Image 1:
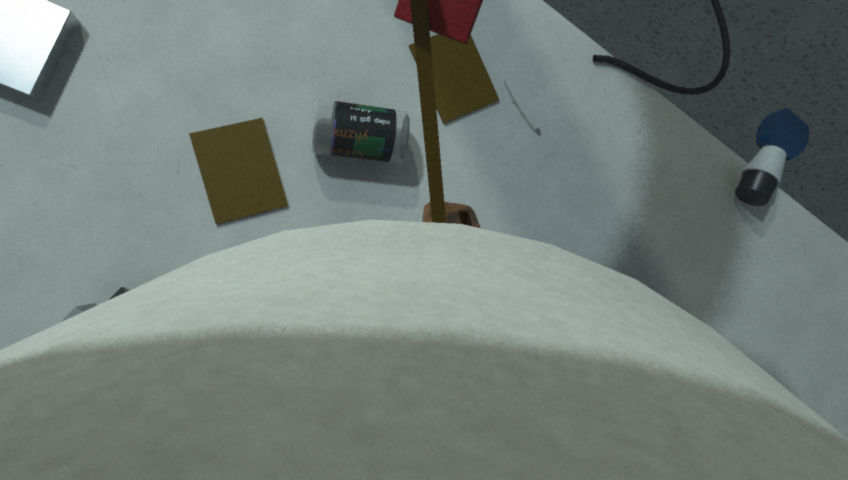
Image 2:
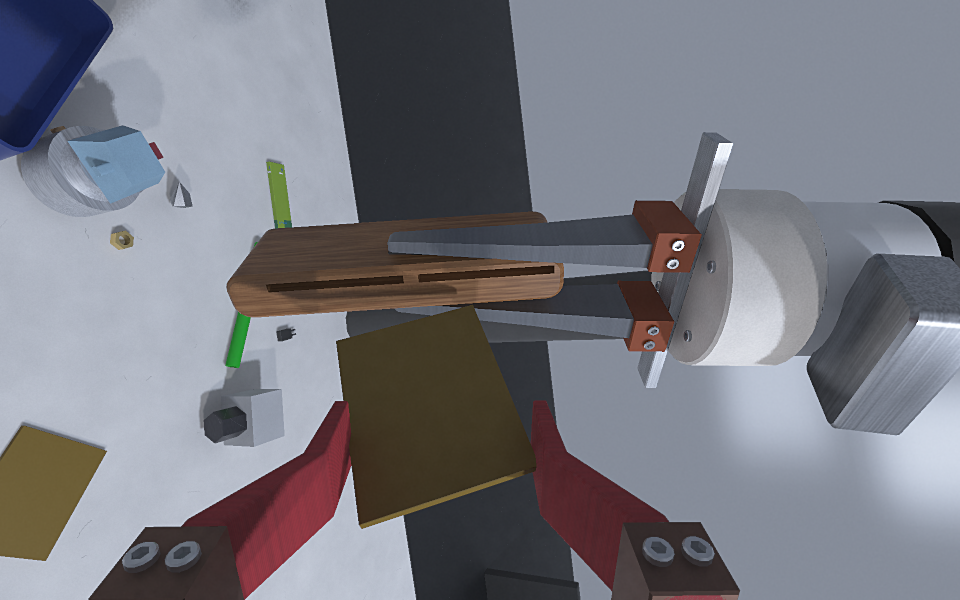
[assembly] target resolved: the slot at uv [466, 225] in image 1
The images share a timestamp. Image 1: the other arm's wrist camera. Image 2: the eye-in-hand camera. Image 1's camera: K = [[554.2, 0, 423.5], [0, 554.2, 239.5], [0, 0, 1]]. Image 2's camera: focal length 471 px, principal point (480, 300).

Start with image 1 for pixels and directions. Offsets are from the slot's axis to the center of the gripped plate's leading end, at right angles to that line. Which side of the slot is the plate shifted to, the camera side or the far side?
The camera side, 29.7 mm.

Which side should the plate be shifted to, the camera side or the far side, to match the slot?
The far side, 29.7 mm.

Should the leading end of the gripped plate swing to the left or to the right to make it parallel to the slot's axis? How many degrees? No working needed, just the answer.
left, 11°

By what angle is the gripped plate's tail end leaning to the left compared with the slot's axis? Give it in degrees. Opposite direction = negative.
11

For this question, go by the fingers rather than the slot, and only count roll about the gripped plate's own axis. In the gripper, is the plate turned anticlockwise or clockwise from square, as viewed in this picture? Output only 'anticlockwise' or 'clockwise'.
anticlockwise

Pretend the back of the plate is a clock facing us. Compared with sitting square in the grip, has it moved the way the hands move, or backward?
It has moved backward, 4°.

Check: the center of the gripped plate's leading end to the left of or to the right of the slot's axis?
left

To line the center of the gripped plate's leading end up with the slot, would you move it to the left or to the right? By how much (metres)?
right, 0.0109 m

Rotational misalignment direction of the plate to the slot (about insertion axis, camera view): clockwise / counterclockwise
counterclockwise

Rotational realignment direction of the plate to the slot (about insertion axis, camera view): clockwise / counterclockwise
clockwise

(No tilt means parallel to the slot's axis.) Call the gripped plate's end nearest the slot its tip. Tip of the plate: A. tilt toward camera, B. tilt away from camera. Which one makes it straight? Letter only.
A

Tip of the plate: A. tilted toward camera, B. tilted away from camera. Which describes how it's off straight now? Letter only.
B
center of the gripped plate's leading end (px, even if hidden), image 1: (436, 192)
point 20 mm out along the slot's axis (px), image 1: (475, 168)
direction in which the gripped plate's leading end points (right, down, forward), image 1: [0.10, 0.88, 0.47]
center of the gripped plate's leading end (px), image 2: (406, 324)
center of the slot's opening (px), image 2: (335, 283)
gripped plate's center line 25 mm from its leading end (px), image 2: (419, 373)
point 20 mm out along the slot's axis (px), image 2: (323, 312)
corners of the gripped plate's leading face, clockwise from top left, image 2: (335, 340), (472, 304), (473, 309), (338, 345)
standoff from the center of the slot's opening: 0.0145 m
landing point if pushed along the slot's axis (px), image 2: (409, 304)
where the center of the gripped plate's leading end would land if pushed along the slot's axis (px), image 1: (430, 241)
